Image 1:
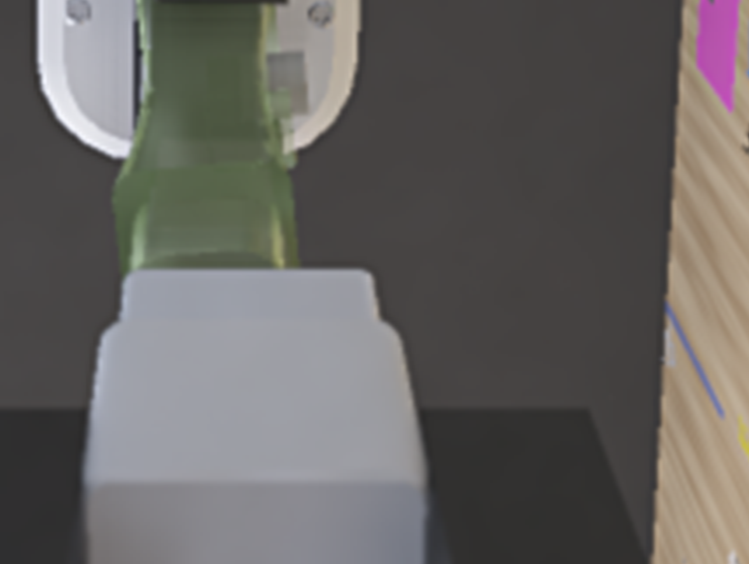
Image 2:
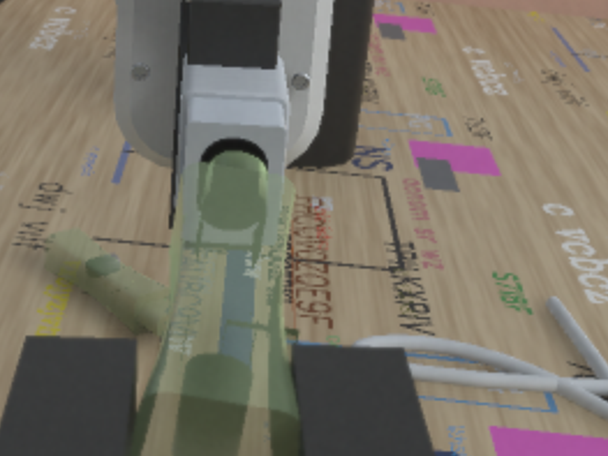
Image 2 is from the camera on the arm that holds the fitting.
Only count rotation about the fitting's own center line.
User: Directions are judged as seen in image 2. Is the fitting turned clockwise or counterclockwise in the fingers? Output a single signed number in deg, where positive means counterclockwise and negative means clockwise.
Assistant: -6.9
